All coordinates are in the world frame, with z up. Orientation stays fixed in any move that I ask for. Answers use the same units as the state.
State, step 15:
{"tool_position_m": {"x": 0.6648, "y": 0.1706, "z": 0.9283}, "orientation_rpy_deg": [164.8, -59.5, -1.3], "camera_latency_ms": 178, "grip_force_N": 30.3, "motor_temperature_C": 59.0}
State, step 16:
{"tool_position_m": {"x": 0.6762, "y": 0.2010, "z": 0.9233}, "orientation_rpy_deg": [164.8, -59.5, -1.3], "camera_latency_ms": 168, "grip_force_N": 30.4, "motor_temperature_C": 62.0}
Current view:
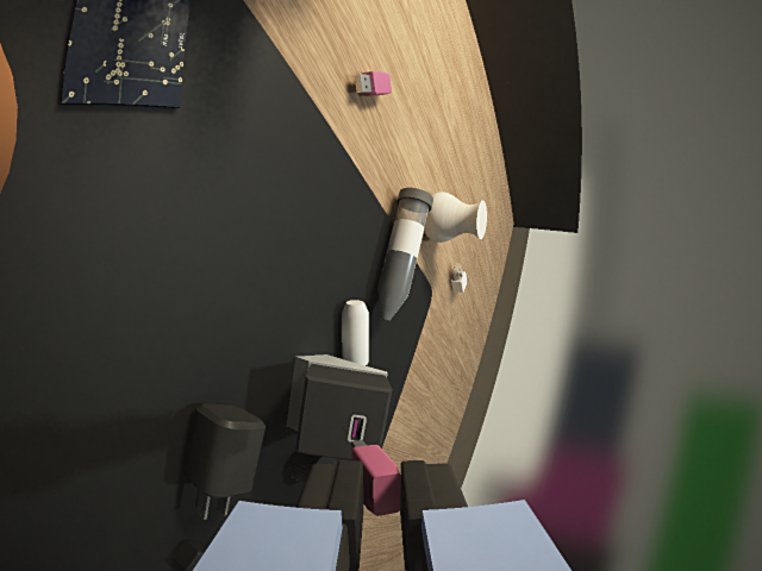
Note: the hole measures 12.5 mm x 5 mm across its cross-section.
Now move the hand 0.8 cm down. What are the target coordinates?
{"x": 0.6762, "y": 0.2010, "z": 0.9153}
